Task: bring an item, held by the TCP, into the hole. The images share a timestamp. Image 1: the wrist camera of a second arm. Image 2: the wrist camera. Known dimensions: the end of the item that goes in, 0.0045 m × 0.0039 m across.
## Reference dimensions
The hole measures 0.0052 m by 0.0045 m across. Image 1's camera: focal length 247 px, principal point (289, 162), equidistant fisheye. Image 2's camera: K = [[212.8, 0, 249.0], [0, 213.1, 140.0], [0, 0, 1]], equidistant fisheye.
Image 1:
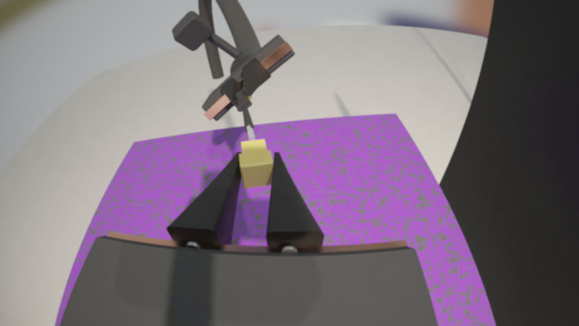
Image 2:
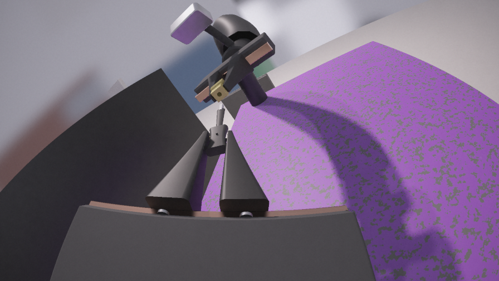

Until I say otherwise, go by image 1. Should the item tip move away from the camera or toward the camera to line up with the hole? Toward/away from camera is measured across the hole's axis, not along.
toward

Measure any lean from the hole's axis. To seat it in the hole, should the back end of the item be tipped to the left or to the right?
right

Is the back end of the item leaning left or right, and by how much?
Left, 3°
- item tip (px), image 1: (251, 139)
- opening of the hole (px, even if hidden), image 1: (253, 149)
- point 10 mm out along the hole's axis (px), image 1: (252, 139)
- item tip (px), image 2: (221, 105)
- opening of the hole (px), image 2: (219, 94)
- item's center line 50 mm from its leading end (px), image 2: (218, 128)
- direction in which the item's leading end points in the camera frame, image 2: [-0.08, -0.48, 0.87]
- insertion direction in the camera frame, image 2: [-0.05, -0.51, 0.86]
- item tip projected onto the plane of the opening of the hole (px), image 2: (223, 98)
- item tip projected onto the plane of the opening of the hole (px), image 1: (254, 157)

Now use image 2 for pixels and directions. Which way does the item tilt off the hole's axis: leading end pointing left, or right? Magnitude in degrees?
left, 1 degree

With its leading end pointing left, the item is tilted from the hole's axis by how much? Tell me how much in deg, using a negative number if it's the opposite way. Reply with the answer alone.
1
